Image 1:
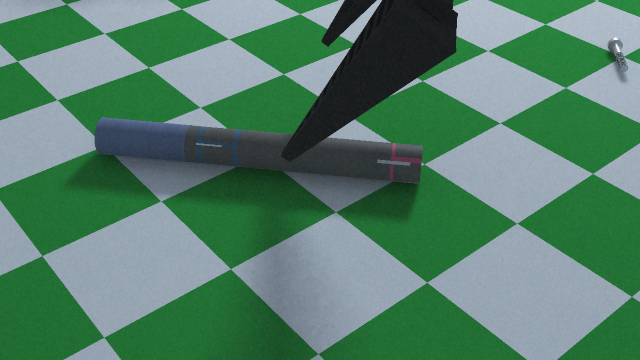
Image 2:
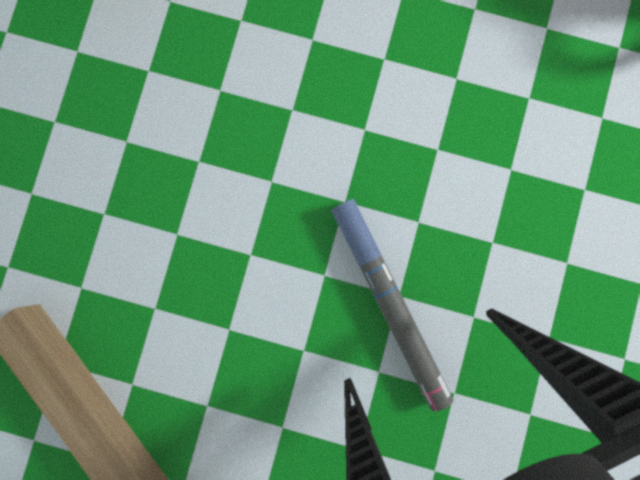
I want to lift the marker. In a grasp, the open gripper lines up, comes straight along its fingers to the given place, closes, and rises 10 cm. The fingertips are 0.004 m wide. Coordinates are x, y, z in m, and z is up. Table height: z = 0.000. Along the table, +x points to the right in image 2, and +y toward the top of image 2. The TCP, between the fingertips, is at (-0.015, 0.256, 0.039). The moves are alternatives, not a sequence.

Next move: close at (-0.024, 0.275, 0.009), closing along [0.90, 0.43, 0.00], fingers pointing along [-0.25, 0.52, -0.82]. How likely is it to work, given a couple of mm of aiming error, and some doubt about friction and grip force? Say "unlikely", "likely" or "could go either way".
likely

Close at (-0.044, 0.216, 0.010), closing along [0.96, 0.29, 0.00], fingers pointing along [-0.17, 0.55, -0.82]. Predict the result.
A finger hits the marker on the way in.

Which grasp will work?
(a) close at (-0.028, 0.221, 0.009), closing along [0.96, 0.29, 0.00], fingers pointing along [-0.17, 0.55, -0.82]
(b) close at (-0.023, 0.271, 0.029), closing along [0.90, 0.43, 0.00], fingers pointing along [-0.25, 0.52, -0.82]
(a)

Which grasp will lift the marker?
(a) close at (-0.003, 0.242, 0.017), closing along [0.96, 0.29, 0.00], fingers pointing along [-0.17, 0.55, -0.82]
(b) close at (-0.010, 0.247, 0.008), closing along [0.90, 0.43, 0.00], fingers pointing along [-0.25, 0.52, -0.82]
(b)

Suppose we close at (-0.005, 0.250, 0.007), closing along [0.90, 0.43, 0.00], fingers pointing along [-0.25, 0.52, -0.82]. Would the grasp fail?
No.
